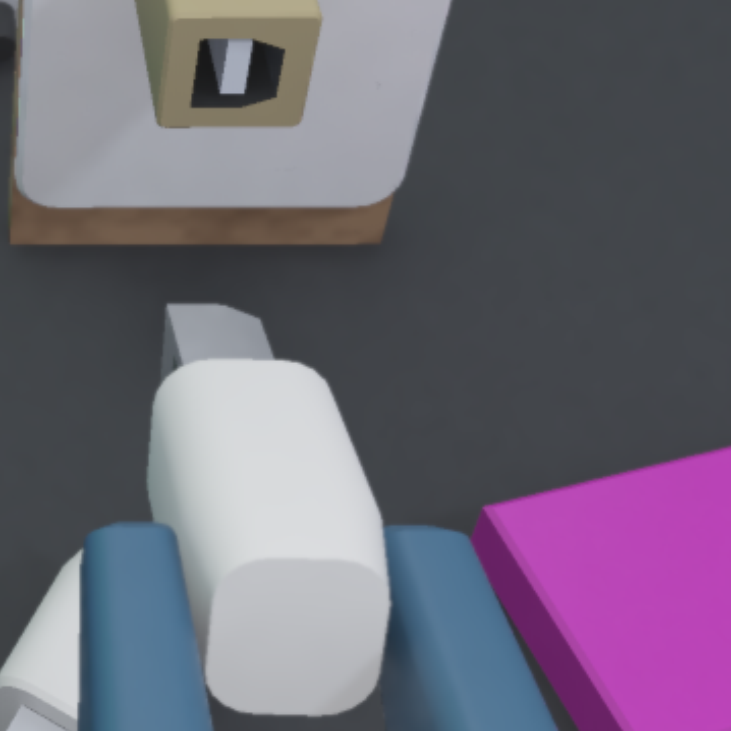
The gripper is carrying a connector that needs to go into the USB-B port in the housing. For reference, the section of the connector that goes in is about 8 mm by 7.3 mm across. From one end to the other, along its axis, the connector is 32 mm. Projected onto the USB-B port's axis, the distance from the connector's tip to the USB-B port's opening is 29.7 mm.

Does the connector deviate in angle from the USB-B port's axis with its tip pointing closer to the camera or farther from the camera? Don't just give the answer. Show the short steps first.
If it were straight, the connector would be seen about 52° from end-on
It's seen about 35° from end-on
Its rear end leans 52 - 35 = 17° closer to the camera, so its tip points farther from the camera
Final answer: Farther
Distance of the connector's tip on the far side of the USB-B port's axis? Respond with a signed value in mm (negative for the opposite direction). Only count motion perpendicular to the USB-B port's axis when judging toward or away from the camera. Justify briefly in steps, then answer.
Tip at [209, 346], USB-B port at [237, 74]
Gap along the axis ≈ 29.7 mm
Pushed straight in, it lands at [161, 91]
Its miss has a component of 2.6 px farther from the camera
Scale that way ≈ 7.89 px/mm
Offset = 2.6 / 7.89 = 0.3 mm
Final answer: +0.3
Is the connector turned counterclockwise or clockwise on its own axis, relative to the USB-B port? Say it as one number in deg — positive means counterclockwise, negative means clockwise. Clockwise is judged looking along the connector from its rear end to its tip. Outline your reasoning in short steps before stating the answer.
Across its tip, its midline runs from [162, 345] to [255, 347]
Matched to the USB-B port, that would run from [162, 346] to [255, 346]
So it's rolled about 1° clockwise
Final answer: -1
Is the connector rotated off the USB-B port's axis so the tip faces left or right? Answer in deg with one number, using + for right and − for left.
-4
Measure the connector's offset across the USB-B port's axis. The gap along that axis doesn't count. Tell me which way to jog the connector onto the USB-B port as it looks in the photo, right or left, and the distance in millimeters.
Right, 7.0 millimeters
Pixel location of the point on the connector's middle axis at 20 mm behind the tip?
[259, 513]
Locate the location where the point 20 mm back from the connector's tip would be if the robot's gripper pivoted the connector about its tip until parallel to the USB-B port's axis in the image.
[251, 575]
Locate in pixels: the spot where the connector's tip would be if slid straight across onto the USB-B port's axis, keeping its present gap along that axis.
[299, 329]
